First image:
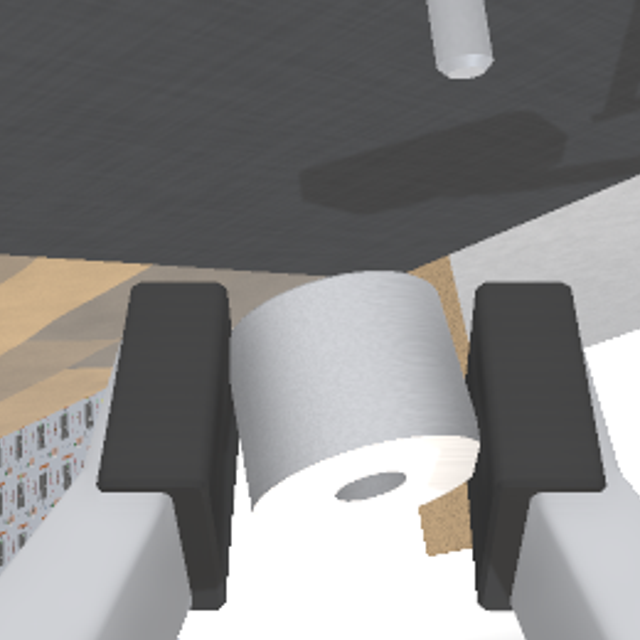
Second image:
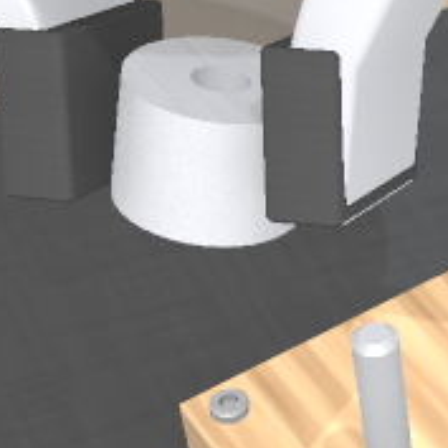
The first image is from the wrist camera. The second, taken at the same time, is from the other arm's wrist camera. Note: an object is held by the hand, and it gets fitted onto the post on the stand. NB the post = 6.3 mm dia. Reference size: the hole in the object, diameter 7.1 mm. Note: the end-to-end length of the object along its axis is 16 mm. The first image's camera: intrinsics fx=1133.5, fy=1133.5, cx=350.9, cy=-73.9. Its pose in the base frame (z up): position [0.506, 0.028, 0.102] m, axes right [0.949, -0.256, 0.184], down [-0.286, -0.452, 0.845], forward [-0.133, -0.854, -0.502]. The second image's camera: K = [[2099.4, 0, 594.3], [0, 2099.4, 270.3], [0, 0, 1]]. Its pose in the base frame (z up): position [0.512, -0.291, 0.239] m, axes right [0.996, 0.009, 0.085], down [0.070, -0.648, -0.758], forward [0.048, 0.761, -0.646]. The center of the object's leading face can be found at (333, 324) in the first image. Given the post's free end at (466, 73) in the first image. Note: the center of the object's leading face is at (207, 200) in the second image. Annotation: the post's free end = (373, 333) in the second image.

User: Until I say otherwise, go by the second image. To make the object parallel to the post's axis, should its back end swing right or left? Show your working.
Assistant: Leading end at (207, 200)
10 mm back along its center line: (215, 127)
If it were straight, that would be at (195, 137)
The difference has a component of 21.6 px right
At about 8.56 px/mm, that's 21.6 / 8.56 = 2.5 mm
Its back end leans asin(2.5 / 10) = 14° that way, so its leading end points left
Final answer: left
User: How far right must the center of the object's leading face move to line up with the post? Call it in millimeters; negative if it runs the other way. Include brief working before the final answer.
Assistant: Leading end at (207, 200), post at (373, 333)
Gap along the axis ≈ 24.2 mm
Pushed straight on, it lands at (234, 337)
Its miss has a component of 138.3 px left
Scale that way ≈ 7.8 px/mm
Offset = 138.3 / 7.8 = 17.7 mm
Final answer: 17.7
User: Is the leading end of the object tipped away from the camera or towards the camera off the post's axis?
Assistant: towards
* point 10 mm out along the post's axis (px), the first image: (480, 162)
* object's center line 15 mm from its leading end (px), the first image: (367, 472)
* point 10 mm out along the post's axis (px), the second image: (366, 278)
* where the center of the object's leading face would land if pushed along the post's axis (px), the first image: (311, 102)
